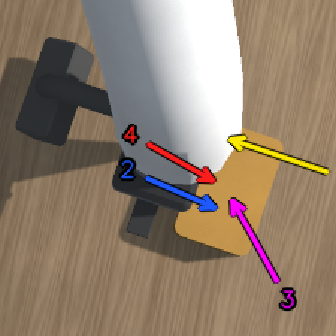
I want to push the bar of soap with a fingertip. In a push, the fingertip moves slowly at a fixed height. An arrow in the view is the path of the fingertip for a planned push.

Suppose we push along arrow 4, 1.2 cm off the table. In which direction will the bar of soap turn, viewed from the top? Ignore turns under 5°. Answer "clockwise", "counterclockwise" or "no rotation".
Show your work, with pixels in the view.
The push goes from [149, 144] to [212, 180].
In the view, it goes mostly right.
The center of mass is at [227, 188].
The push's line passes through the center of mass.
Pushing right, through the center of mass, slides it with almost no turn.
Answer: no rotation
